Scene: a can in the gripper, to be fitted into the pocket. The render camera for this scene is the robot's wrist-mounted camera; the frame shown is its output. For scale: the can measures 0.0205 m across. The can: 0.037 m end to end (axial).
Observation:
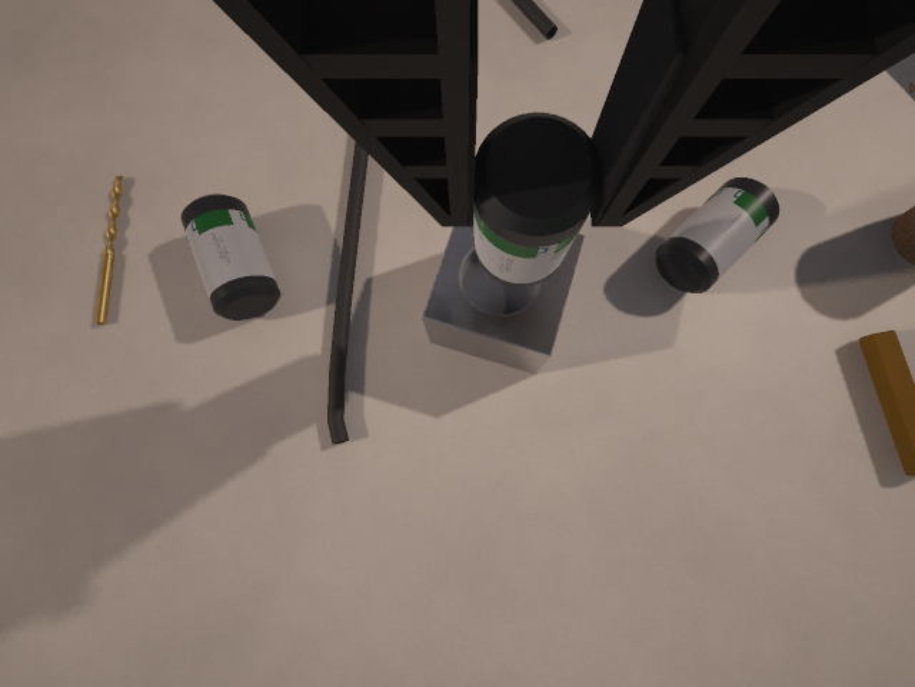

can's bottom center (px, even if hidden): (519, 246)
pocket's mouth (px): (500, 276)
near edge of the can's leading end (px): (512, 280)
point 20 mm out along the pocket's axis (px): (506, 245)
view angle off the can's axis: 19°
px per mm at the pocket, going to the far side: 3.4
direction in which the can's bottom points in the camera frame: [0.03, 0.11, 0.99]
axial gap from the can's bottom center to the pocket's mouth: 22.0 mm
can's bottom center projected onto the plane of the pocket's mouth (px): (510, 280)
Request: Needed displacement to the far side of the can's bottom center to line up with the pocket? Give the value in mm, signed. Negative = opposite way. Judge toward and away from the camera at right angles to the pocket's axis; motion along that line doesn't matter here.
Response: 0.6
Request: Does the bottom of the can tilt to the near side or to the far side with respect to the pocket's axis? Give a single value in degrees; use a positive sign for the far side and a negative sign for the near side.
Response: 6
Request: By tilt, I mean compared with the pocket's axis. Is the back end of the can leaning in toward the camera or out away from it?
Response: toward
